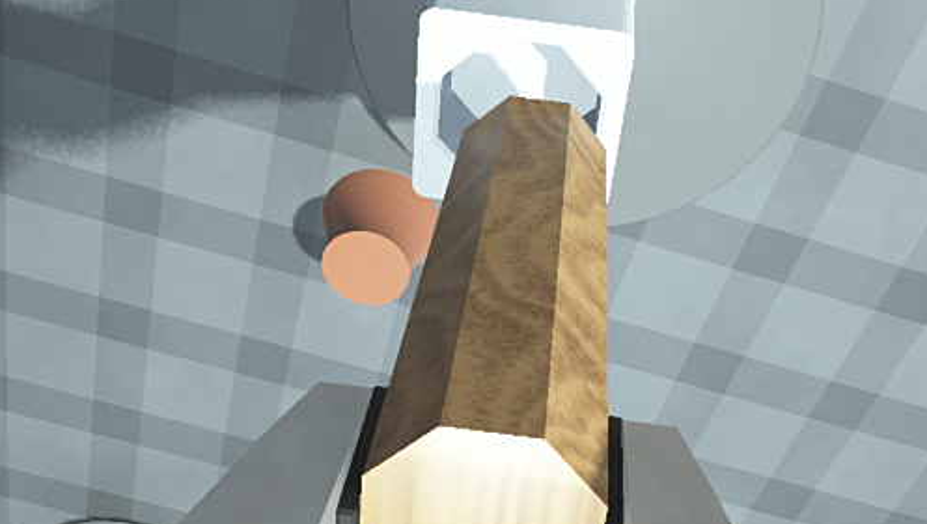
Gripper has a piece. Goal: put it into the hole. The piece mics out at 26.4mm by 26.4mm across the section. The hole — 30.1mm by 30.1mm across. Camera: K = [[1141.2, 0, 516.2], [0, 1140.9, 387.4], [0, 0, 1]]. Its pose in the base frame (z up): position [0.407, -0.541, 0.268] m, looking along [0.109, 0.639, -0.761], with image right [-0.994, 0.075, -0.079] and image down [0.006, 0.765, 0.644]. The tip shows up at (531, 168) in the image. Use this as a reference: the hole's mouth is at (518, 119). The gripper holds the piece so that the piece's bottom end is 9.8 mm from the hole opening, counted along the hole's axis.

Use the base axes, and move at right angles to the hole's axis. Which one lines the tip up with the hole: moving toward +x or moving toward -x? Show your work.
Move to the right ≈ -3.9 mm, along [-0.98, 0.21, 0.00]
Move further from the camera ≈ -4.3 mm, along [0.21, 0.98, 0.00]
x: -3.9 × -0.98 + -4.3 × 0.21 = 2.9 mm
Answer: +x
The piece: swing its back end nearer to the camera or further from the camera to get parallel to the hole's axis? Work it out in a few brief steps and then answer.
Tip at (531, 168)
50 mm back along its center line: (513, 298)
If it were straight, that would be at (508, 332)
The difference has a component of 32.8 px nearer to the camera
At about 5.36 px/mm, that's 32.8 / 5.36 = 6.1 mm
Its back end leans asin(6.1 / 50) = 7° that way, so its tip points further from the camera
Answer: Further
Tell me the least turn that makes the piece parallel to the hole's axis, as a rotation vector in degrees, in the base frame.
[-7, 1, 0]
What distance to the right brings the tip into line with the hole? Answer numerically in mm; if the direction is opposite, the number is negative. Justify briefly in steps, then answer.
Tip at (531, 168), hole at (518, 119)
Gap along the axis ≈ 9.8 mm
Pushed straight in, it lands at (535, 143)
Its miss has a component of 20.6 px to the right
Scale that way ≈ 5.27 px/mm
Offset = 20.6 / 5.27 = 3.9 mm
Answer: -3.9
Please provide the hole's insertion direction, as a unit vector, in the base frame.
[0.00, 0.00, -1.00]
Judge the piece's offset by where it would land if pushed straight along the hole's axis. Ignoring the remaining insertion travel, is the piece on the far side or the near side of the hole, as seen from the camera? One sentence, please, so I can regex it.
It is on the far side.
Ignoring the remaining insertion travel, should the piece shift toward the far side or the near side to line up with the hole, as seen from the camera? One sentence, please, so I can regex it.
It should shift toward the near side.
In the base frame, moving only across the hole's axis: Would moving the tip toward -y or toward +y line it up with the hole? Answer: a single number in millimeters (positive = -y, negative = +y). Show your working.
Move to the right ≈ -3.9 mm, along [-0.98, 0.21, 0.00]
Move further from the camera ≈ -4.3 mm, along [0.21, 0.98, 0.00]
y: -3.9 × 0.21 + -4.3 × 0.98 = -5.0 mm
Answer: 5.0
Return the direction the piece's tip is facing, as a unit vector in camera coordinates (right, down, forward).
[0.07, -0.55, 0.83]
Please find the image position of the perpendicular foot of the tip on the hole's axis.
(513, 144)
